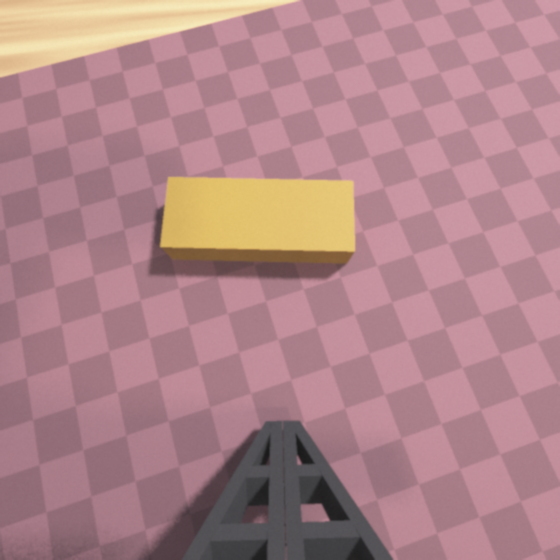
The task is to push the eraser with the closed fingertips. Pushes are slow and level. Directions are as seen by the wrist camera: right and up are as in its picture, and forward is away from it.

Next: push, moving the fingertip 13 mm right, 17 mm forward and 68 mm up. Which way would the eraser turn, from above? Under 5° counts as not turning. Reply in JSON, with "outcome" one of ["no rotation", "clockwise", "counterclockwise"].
{"outcome": "counterclockwise"}

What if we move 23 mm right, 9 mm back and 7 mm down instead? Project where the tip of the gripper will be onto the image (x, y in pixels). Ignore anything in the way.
(374, 472)

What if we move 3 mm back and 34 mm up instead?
(282, 307)
